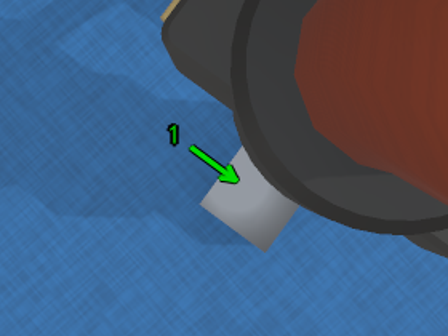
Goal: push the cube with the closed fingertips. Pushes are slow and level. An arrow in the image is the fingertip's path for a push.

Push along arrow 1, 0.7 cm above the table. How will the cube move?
It slides along with almost no turn.
